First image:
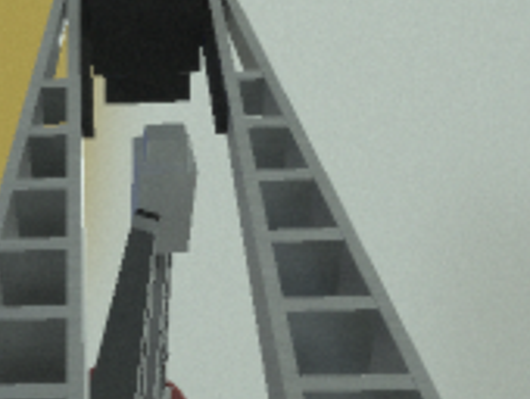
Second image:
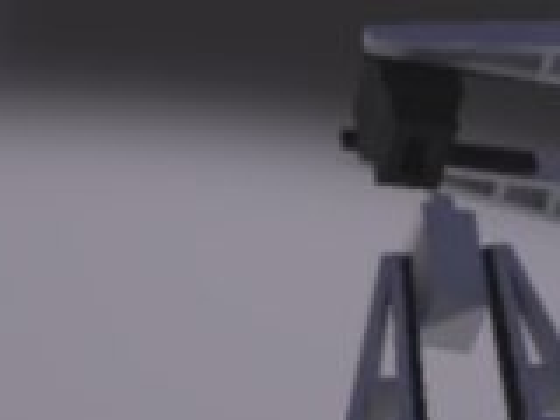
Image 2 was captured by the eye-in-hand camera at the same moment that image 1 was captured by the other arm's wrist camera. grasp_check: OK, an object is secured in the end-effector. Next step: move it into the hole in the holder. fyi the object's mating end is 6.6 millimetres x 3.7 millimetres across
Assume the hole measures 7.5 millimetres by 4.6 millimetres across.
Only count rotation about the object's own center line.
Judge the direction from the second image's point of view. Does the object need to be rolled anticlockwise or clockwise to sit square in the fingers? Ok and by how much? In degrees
21 degrees anticlockwise
